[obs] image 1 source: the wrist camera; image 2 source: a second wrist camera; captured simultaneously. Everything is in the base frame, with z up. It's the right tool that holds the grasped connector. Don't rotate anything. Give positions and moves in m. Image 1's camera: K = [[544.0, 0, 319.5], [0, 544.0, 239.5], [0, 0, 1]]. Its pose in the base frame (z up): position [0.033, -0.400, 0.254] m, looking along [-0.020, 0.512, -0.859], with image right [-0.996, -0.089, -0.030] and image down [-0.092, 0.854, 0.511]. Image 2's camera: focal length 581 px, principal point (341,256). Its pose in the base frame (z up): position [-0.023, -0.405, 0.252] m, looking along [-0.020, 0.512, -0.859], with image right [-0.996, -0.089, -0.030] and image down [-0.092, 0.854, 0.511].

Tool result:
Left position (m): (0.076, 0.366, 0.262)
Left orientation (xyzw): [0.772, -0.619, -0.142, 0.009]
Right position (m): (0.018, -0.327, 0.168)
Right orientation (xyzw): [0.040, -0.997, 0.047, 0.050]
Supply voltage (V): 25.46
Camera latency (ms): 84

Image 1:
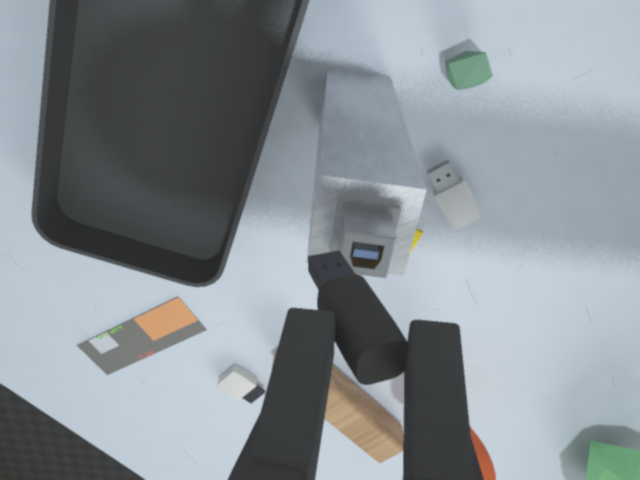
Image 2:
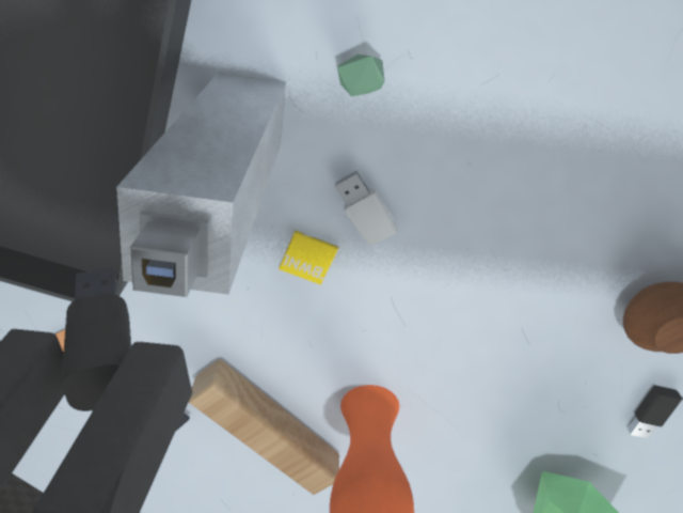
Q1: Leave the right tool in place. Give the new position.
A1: (0.018, -0.327, 0.168)
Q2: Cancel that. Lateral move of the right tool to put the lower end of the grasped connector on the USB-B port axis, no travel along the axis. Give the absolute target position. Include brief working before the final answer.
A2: Now at (0.018, -0.327, 0.168)
Move by (-0.011, 0.002, 0.000)
x: 0.018 - 0.011 = 0.007
y: -0.327 + 0.002 = -0.325
z: 0.168 + 0.000 = 0.168
Answer: (0.007, -0.325, 0.168)
